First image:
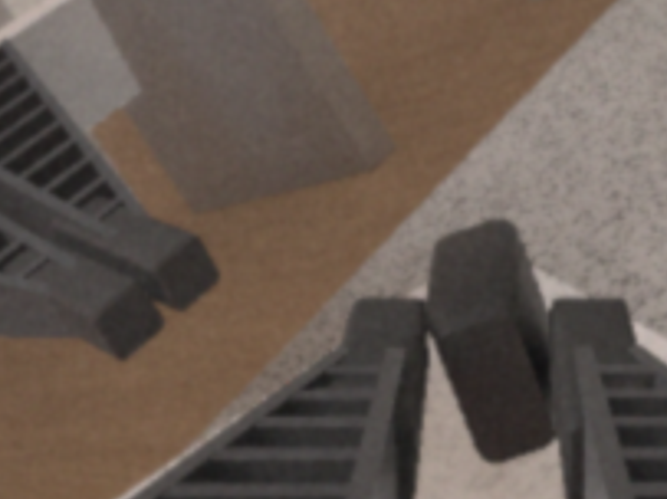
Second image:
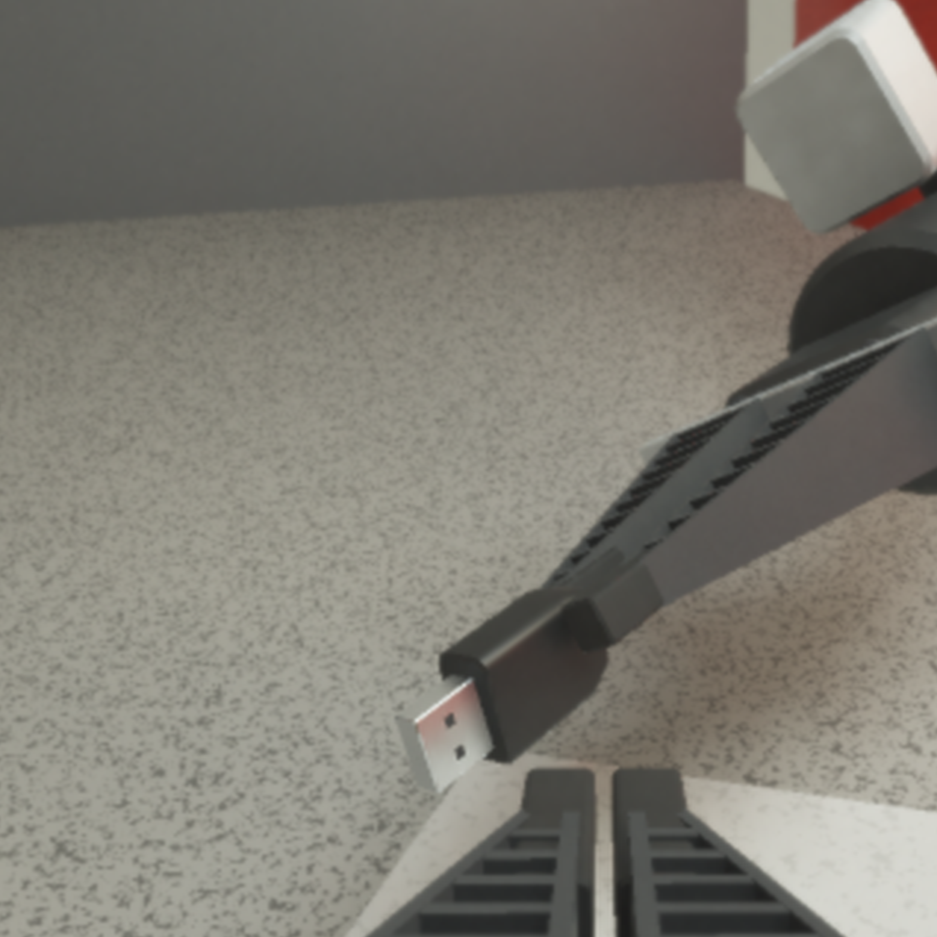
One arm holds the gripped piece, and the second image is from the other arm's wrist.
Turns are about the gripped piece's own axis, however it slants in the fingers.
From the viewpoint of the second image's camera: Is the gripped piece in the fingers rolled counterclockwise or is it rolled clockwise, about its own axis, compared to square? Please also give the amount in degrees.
19 degrees clockwise
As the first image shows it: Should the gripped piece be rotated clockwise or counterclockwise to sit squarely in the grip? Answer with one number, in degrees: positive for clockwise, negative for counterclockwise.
+19
